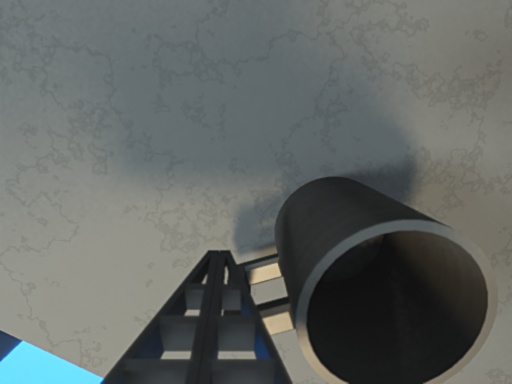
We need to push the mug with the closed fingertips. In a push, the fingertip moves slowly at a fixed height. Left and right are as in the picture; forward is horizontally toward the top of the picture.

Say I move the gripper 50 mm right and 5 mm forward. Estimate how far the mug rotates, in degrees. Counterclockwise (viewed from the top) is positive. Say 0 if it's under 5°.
-22

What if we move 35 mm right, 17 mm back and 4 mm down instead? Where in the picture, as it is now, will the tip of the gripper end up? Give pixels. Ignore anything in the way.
[302, 285]

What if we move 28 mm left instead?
[148, 255]

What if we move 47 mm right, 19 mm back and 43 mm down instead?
[310, 250]

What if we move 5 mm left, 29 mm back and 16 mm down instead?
[213, 295]
